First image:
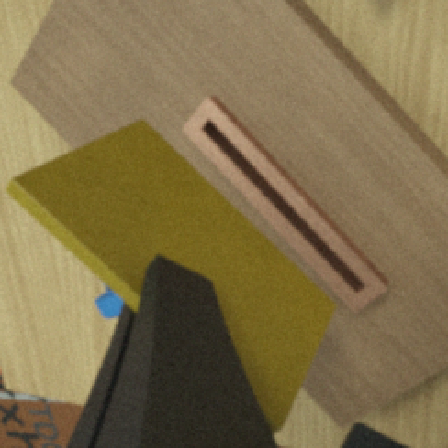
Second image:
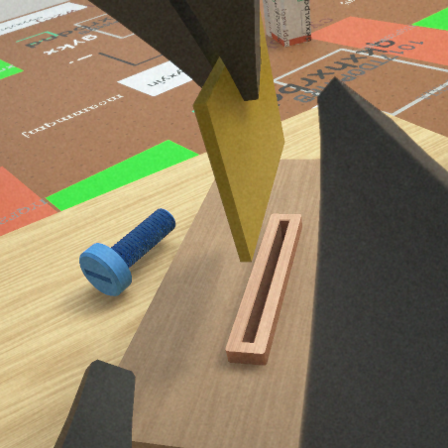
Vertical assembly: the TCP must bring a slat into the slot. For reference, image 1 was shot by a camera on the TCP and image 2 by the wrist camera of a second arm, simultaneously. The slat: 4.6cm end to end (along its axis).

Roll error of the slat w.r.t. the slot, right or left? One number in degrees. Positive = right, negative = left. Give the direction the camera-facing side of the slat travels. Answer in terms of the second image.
1

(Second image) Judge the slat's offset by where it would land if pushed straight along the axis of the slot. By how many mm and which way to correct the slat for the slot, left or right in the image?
2.7 mm left

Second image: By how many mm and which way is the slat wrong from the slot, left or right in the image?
2.7 mm right

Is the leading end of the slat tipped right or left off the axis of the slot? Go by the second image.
Right

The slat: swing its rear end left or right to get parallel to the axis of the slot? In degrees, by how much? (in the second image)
Right, 5°

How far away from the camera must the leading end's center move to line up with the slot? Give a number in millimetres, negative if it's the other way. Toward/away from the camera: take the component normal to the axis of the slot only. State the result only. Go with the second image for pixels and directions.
-5.2

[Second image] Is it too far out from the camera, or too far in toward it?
Too far out from the camera, 5.2 mm.

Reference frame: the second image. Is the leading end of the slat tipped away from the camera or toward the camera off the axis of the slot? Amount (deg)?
Away, 2°

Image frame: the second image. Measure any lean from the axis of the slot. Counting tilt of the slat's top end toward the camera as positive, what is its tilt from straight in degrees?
2°

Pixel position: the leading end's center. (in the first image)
[238, 217]

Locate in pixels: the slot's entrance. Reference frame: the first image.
[283, 208]

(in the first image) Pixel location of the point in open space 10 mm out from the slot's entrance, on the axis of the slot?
[273, 218]

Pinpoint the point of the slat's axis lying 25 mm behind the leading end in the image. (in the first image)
[194, 262]

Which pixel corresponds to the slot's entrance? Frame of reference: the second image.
[268, 273]

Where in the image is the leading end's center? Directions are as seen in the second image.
[265, 195]

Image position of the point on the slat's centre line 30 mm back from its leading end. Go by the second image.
[244, 104]

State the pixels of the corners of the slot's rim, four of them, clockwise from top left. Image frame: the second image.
[279, 220], [289, 220], [253, 342], [241, 341]

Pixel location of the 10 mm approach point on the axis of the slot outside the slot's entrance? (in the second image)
[264, 250]

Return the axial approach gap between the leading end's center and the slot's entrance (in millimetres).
27.3 mm

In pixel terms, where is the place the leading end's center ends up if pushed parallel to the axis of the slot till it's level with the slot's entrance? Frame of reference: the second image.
[274, 262]

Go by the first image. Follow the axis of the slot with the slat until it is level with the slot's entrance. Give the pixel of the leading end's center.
[272, 190]

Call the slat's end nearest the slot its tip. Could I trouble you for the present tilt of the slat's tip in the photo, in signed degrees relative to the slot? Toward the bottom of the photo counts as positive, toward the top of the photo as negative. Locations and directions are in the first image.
-5°
